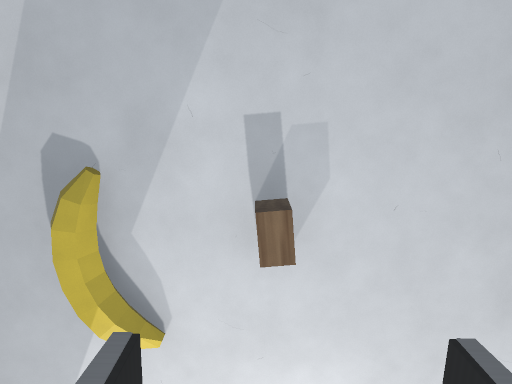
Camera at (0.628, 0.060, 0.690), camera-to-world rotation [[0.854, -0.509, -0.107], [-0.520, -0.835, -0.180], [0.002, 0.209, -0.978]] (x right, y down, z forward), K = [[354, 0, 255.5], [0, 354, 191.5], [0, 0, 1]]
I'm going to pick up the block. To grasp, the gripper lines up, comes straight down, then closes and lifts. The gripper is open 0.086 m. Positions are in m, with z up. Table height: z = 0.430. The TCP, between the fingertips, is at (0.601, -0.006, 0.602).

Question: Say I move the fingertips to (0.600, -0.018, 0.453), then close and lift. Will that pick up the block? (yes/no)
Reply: yes
